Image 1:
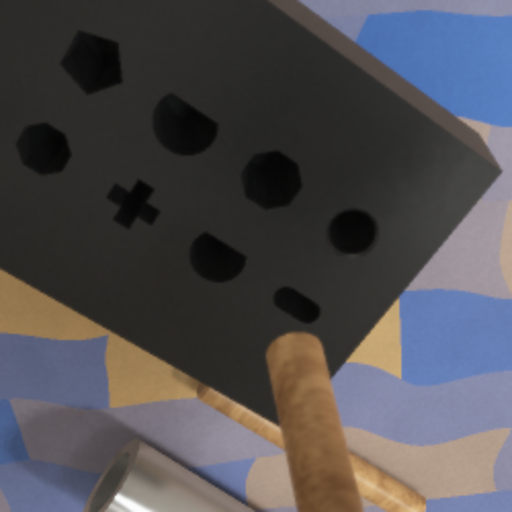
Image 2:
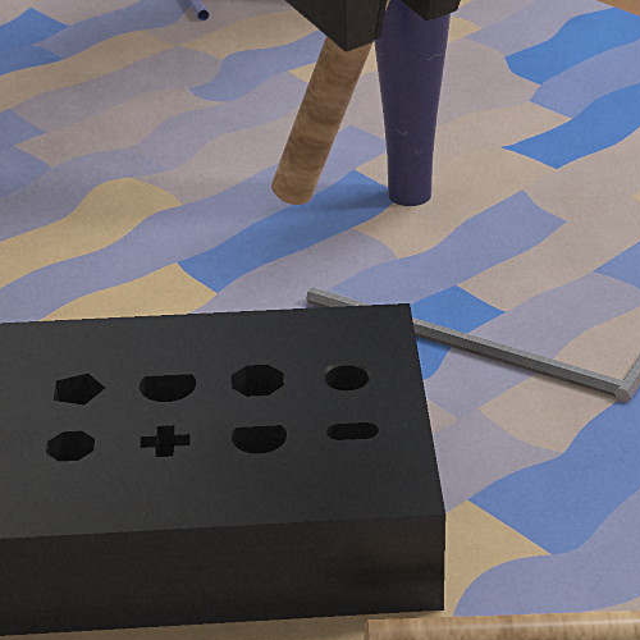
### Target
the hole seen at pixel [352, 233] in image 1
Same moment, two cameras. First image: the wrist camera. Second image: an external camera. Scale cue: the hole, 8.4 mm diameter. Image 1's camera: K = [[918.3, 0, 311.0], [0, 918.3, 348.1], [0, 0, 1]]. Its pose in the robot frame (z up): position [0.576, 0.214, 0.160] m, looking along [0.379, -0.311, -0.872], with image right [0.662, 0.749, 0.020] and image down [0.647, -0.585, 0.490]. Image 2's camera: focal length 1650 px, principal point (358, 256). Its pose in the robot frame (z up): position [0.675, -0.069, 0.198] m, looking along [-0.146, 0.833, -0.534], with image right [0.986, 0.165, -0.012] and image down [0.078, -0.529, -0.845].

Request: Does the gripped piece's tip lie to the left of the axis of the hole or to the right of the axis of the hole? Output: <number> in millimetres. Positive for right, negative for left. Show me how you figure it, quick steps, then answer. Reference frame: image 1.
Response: Leading end at (293, 348), hole at (352, 233)
Gap along the axis ≈ 43.4 mm
Pushed straight in, it lands at (292, 225)
Its miss has a component of 58.8 px left
Scale that way ≈ 5.73 px/mm
Offset = 58.8 / 5.73 = 10.3 mm
Final answer: -10.3
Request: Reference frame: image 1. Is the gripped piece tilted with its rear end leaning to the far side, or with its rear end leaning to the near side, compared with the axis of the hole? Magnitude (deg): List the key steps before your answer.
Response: If it were straight, the gripped piece would be seen about 29° from end-on
It's seen about 48° from end-on
Its rear end leans 48 - 29 = 19° to the far side, so its leading end points to the near side
Final answer: far side, 19 deg
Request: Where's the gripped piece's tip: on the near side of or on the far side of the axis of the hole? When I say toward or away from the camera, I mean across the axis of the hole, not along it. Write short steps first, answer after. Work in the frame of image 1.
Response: Image 1: leading end at (293, 348), hole at (352, 233)
Image 2: leading end at (290, 193), hole at (346, 375)
Let g be the gap along the axis, d the offset away from image 1's camera, and s the offset to the right in image 1
s ≈ -10.3 mm
In image 1 it looks 13.7 mm out along the axis: 0.38 g + 0.92 d + 0.08 s = 13.7
In image 2 it looks 31.8 mm out along the axis: 0.8 g - 0.44 d + 0.4 s = 31.8
Solving: g = 43.7 mm, d = -2.2 mm
Final answer: near side
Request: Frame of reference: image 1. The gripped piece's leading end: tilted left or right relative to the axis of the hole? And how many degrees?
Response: left, 8 deg
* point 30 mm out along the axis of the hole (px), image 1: (364, 311)
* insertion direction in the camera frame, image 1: [-0.02, -0.49, 0.87]
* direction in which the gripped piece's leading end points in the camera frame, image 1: [-0.18, -0.73, 0.66]
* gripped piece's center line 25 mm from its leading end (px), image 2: (333, 80)
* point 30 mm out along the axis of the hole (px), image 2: (344, 242)
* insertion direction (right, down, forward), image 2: [0.01, 0.85, 0.53]
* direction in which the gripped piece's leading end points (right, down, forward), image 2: [-0.31, 0.72, 0.62]
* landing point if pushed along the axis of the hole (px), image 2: (298, 393)
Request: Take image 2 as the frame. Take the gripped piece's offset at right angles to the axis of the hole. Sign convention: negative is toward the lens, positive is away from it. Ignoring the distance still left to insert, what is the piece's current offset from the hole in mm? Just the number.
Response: -5.0
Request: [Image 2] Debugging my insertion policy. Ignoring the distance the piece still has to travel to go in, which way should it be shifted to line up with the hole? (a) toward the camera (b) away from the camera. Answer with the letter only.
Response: b
